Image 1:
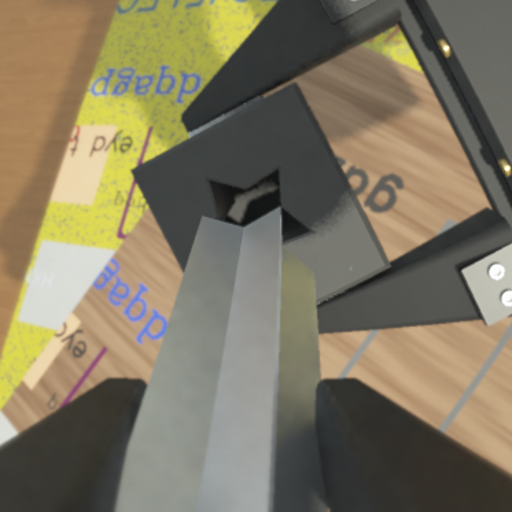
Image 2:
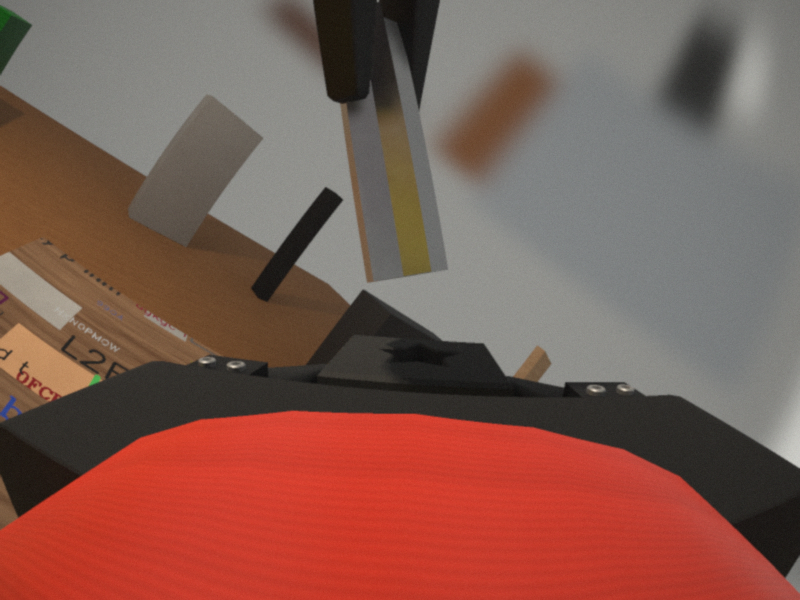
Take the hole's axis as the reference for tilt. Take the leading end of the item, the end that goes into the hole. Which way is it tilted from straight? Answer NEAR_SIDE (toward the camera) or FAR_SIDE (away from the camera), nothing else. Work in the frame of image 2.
NEAR_SIDE
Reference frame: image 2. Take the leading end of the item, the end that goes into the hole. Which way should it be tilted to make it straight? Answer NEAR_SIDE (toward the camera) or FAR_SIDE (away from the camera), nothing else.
FAR_SIDE
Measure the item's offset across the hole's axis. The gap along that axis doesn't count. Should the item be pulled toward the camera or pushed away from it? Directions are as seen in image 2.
pulled
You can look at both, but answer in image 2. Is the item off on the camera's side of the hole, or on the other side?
the other side
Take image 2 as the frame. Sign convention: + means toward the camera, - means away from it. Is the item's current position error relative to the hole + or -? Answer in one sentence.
The error is -.
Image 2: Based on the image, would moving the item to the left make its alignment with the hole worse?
Yes
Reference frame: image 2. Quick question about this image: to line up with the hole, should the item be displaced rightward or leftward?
It should be displaced rightward.
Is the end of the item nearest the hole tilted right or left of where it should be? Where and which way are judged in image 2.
right
